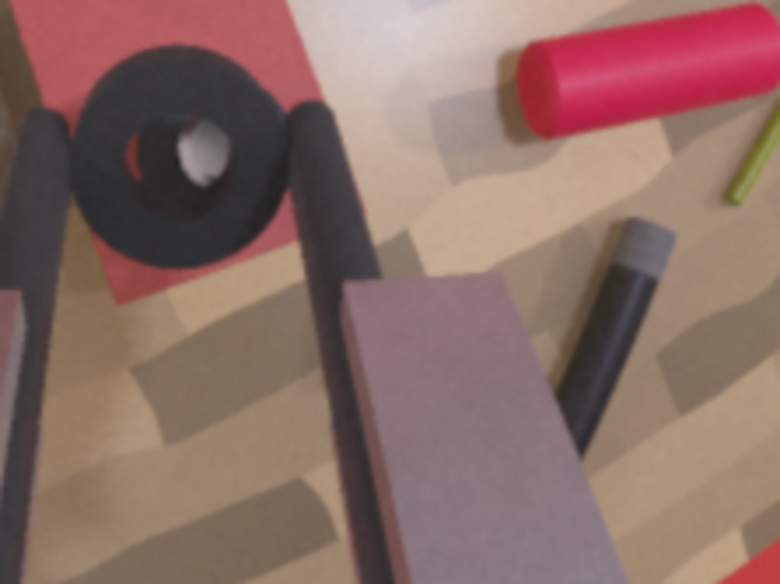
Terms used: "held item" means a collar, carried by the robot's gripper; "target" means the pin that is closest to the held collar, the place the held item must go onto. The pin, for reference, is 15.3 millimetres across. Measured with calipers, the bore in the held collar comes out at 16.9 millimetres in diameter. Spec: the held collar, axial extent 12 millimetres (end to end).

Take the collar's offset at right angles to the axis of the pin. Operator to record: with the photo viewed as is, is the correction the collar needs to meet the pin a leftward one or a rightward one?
Rightward
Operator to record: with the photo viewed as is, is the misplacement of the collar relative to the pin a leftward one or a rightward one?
Leftward
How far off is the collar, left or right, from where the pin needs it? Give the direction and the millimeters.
8.0 mm left
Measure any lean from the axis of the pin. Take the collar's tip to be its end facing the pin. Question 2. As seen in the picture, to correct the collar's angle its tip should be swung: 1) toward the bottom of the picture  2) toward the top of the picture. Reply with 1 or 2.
1
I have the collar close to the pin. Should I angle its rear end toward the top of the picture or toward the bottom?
Top
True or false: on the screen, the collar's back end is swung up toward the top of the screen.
False
